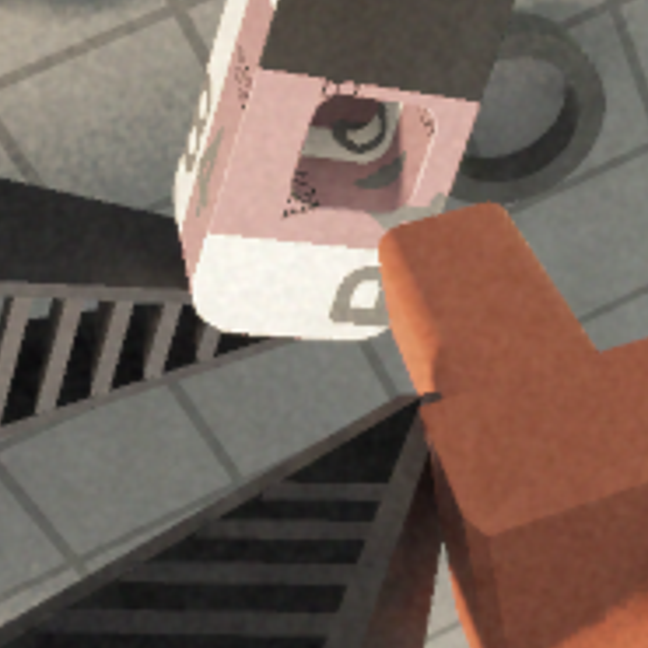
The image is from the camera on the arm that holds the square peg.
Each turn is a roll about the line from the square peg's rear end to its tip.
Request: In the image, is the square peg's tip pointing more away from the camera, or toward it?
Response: Away

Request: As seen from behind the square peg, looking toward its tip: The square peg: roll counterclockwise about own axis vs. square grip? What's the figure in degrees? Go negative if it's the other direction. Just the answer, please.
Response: 8

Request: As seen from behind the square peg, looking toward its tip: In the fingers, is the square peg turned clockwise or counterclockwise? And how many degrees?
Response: 8° counterclockwise

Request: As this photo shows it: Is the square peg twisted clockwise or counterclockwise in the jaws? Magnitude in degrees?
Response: 8° counterclockwise
